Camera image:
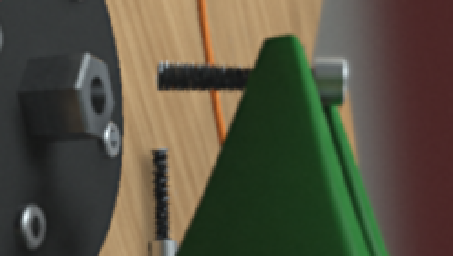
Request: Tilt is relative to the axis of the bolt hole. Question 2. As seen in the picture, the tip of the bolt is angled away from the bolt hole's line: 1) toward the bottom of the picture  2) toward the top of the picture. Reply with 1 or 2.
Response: 2
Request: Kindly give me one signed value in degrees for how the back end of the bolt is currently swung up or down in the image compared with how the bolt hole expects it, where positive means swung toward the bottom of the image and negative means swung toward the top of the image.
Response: +6.8°
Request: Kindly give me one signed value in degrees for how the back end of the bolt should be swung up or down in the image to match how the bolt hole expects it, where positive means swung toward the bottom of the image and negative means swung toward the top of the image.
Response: -6.8°
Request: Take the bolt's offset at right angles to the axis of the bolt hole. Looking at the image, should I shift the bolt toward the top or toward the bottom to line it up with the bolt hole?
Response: Shift it toward the bottom of the image.
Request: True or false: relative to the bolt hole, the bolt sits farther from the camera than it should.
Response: True
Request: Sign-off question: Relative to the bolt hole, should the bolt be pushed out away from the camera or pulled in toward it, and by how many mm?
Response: In toward the camera, 1.8 mm
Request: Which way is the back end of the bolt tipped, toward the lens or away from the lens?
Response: Away from the lens
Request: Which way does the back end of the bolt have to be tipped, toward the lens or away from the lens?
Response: Toward the lens
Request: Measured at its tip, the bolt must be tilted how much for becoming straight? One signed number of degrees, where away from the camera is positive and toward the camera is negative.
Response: +12.2°
